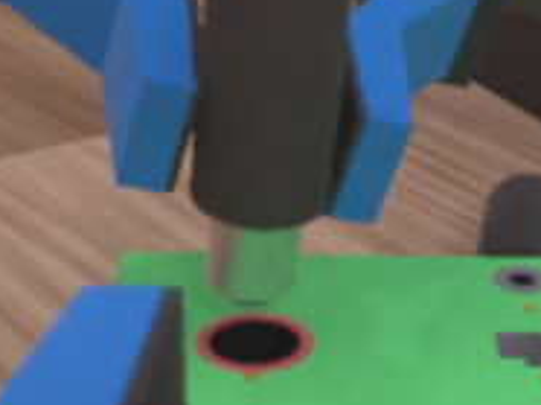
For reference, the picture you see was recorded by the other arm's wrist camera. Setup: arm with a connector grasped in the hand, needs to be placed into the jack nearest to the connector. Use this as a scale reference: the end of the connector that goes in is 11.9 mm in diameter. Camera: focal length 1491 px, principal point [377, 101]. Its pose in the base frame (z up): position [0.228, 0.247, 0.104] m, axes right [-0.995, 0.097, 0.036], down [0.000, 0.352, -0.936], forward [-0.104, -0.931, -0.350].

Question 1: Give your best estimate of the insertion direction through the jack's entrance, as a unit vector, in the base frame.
[0.00, 0.00, -1.00]
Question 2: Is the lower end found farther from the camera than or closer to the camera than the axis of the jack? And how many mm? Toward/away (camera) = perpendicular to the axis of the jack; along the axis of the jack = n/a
farther, 1.3 mm
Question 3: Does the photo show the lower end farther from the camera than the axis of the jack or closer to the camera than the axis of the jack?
farther
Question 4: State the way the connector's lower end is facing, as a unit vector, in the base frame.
[0.08, -0.08, -0.99]
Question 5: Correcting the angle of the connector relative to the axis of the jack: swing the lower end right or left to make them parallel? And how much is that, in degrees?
right, 4°
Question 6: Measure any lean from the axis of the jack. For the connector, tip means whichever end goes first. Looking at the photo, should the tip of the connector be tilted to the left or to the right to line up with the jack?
To the right.
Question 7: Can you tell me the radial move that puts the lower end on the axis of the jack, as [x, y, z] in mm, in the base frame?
[-0.7, 1.3, 0.0]
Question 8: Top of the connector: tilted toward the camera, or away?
Toward
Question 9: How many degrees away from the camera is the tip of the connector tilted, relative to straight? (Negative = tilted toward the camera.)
5°
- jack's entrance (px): [254, 342]
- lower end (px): [249, 288]
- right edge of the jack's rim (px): [301, 341]
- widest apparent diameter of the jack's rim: 93 px
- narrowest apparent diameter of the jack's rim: 47 px
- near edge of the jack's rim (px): [254, 366]
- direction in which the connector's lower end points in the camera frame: [-0.12, 0.90, 0.42]
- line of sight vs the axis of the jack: 60°
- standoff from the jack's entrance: 7.2 mm
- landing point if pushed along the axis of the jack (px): [249, 337]
